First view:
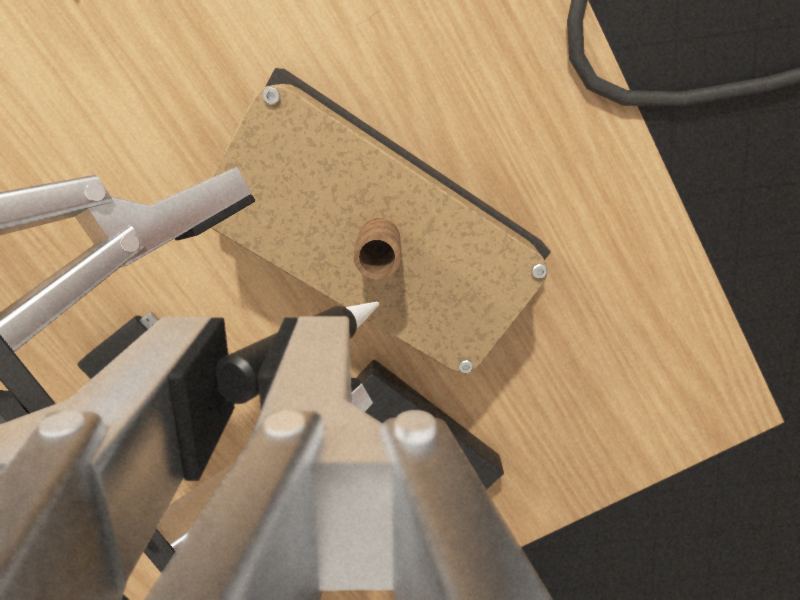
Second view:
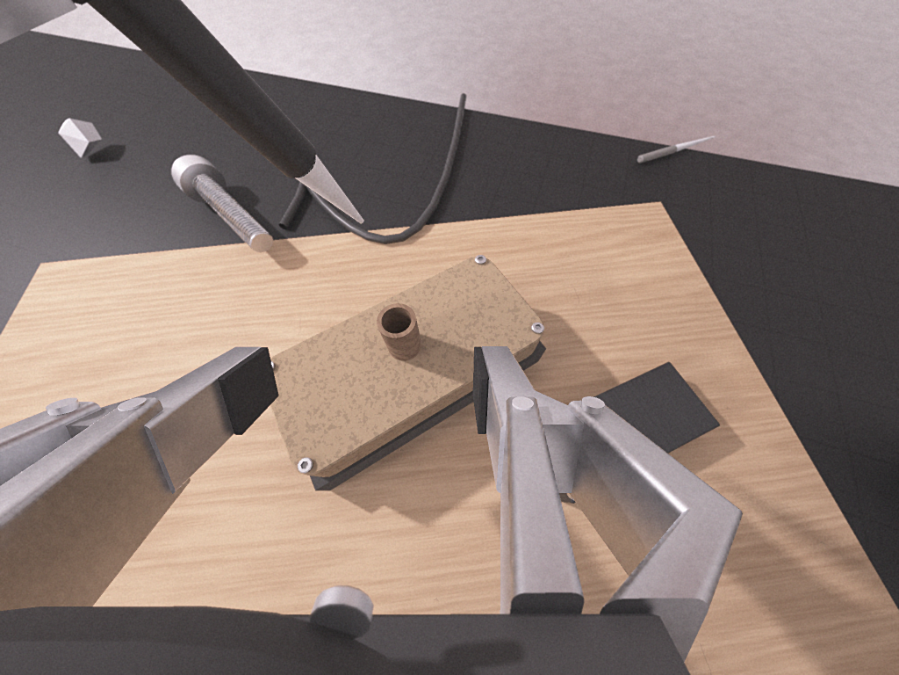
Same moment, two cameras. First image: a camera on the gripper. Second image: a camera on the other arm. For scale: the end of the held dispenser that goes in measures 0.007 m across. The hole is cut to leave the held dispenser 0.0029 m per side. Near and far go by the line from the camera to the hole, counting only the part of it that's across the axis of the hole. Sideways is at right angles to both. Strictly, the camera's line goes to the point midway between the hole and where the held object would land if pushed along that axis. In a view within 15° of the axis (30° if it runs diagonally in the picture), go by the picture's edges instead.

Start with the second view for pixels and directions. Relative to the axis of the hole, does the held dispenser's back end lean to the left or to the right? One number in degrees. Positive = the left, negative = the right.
20
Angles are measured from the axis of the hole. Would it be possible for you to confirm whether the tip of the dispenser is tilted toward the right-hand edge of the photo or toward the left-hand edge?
It is tilted toward the right-hand edge.
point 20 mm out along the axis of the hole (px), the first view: (374, 275)
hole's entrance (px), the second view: (396, 320)
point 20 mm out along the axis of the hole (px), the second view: (387, 293)
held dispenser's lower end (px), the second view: (361, 221)
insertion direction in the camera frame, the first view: [0.00, -0.36, 0.93]
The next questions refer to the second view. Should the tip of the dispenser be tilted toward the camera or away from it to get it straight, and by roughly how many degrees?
Toward the camera, 7°
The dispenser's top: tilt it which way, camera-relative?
Away from the camera.
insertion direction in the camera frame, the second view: [0.01, 0.44, 0.90]
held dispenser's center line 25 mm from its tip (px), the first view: (337, 325)
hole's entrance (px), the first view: (377, 257)
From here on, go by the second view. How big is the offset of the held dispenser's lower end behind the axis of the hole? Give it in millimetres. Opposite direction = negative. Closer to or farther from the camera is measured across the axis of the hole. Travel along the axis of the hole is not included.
3.0
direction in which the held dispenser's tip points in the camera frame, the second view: [0.30, 0.20, 0.93]
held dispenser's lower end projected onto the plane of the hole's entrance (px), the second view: (393, 314)
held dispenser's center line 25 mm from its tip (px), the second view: (294, 155)
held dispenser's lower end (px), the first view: (376, 304)
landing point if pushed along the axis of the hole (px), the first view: (382, 250)
